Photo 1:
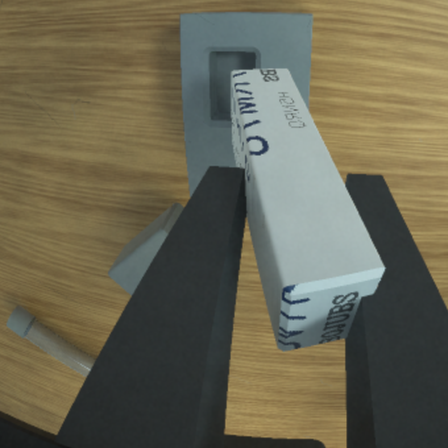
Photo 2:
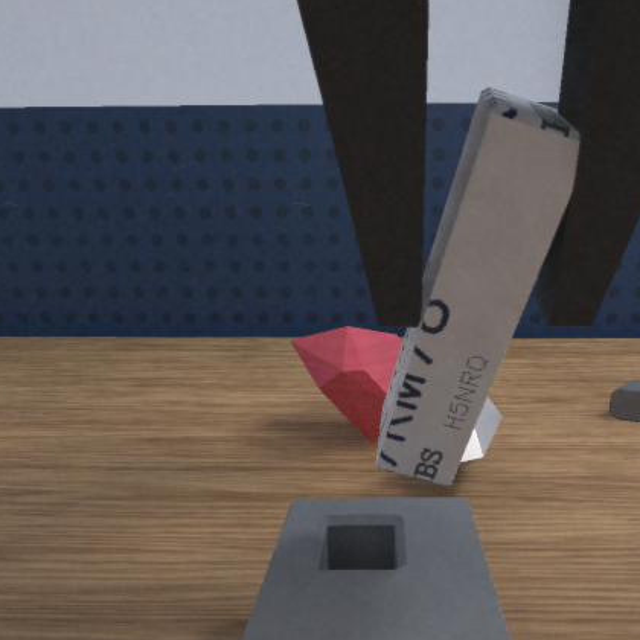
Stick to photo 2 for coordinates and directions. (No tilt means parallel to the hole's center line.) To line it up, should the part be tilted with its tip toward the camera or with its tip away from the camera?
Tilt it 17.5° with its tip toward the camera.
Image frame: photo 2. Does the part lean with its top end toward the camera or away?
toward
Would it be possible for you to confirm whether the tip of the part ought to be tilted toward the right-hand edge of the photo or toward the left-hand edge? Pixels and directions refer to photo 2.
It ought to be tilted toward the right-hand edge.
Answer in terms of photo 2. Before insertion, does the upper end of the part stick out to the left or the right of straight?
right
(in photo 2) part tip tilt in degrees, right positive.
-15.5
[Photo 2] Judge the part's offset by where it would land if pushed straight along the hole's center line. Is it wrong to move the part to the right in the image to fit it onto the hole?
Yes
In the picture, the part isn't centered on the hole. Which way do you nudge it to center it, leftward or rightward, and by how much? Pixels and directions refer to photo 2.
Leftward, 10 mm
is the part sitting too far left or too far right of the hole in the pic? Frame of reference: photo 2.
too far right
